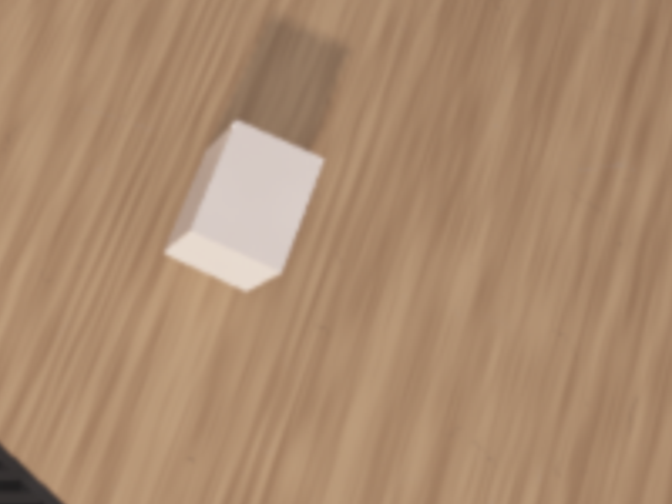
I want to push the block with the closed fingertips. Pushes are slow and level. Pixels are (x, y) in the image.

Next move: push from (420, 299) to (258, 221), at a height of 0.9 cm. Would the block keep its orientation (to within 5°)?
Yes
